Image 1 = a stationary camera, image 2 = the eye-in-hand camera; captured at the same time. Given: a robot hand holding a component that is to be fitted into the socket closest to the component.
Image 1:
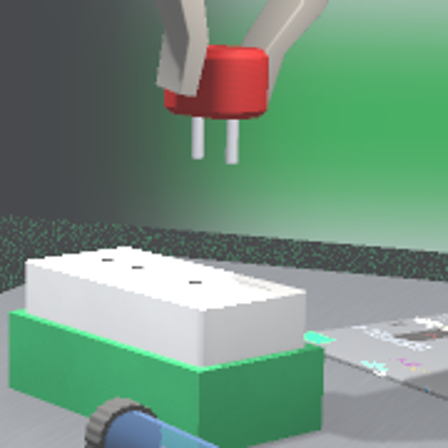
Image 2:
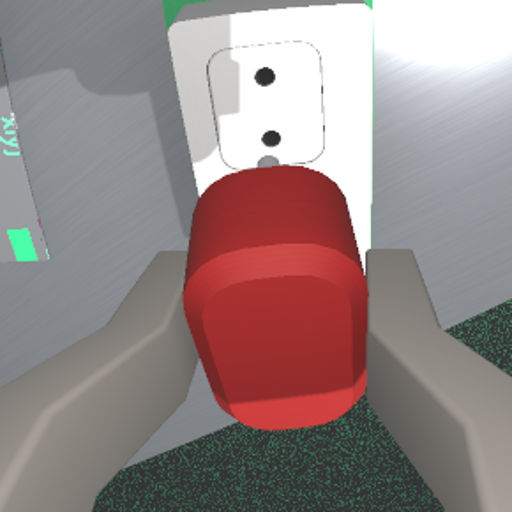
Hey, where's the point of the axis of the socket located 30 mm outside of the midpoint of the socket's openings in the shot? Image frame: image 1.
(213, 206)
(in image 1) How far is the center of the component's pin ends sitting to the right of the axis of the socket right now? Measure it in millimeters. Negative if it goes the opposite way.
-0.1
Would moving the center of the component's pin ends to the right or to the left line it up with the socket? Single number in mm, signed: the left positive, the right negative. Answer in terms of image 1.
-0.1
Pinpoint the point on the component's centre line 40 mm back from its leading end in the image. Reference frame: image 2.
(284, 361)
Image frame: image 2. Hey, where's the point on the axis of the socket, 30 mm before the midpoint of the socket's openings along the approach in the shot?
(270, 162)
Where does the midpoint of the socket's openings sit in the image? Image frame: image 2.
(268, 108)
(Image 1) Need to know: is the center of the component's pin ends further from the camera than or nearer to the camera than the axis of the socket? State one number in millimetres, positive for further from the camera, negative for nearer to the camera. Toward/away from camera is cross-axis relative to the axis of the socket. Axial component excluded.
0.1
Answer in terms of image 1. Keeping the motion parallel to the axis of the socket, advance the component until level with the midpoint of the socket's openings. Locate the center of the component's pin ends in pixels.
(211, 286)
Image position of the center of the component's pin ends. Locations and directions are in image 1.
(214, 161)
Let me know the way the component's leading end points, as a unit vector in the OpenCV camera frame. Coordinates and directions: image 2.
[-0.15, -0.70, 0.69]
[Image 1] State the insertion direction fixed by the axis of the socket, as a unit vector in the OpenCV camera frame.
[0.00, 0.97, 0.26]
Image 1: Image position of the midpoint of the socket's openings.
(212, 286)
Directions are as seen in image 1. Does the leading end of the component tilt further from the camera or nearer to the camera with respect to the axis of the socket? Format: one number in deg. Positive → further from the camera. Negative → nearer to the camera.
0
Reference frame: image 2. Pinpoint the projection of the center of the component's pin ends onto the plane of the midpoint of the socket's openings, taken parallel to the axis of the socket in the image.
(268, 109)
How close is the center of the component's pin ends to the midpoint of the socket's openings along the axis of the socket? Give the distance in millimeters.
46.8 mm
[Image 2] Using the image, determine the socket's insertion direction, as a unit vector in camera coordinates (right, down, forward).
[-0.15, -0.70, 0.70]
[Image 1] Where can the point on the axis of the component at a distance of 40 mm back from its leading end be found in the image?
(216, 49)
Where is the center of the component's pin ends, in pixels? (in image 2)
(273, 204)
